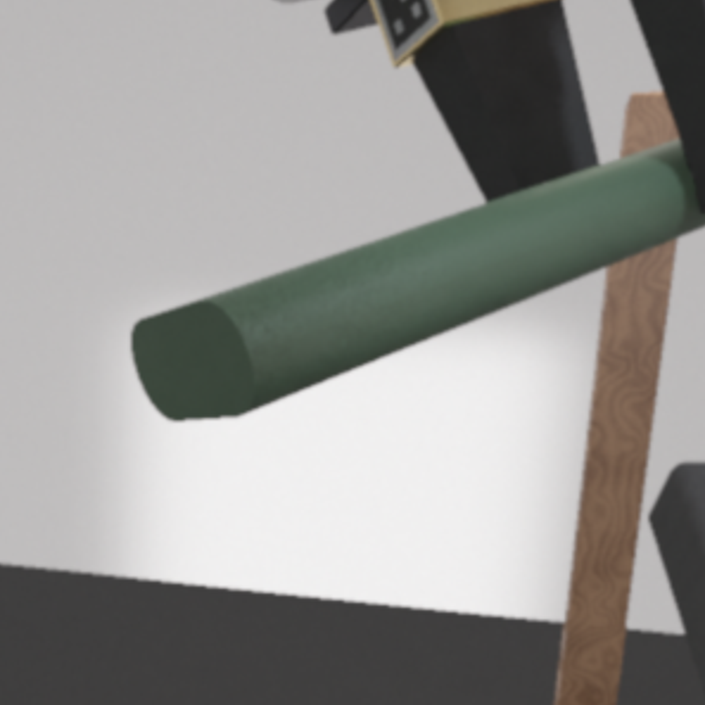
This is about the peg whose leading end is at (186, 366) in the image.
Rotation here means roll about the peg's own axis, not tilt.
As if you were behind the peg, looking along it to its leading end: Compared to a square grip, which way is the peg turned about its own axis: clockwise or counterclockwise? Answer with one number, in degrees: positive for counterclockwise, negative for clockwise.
8
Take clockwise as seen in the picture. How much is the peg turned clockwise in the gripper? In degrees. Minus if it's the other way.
8
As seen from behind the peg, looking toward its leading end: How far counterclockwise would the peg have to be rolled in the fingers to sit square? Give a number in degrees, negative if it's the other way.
-8
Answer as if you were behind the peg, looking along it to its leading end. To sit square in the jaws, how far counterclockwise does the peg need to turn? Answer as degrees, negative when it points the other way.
-8
